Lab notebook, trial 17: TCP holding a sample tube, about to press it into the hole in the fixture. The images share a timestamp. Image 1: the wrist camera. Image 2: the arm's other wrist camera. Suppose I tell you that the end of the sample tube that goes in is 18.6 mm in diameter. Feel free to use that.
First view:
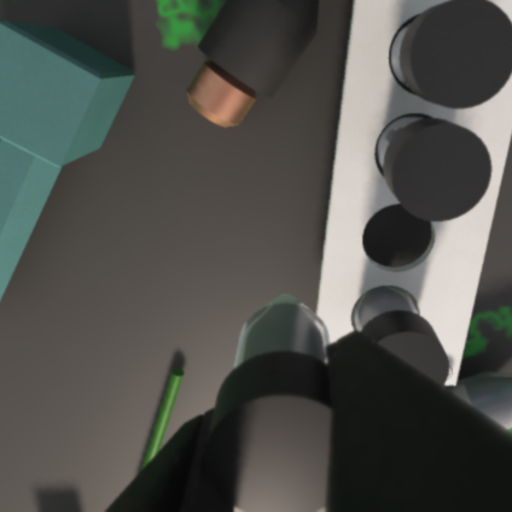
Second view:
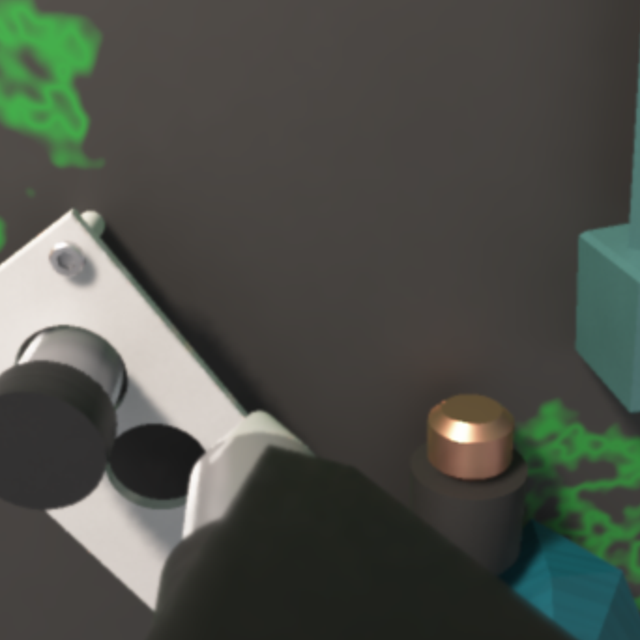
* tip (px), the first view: (285, 302)
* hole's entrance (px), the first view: (398, 238)
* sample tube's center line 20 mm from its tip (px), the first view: (284, 353)
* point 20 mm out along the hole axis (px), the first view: (416, 268)
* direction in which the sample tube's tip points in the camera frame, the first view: [-0.03, -0.28, 0.96]
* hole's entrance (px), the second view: (158, 468)
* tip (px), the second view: (259, 424)
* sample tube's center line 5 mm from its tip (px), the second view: (259, 442)
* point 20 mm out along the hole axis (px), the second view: (144, 533)
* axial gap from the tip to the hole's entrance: 24.8 mm
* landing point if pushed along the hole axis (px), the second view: (259, 353)
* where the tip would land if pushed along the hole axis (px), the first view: (286, 259)
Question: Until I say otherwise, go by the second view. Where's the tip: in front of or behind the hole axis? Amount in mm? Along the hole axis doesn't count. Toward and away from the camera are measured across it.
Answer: 28.4 mm in front
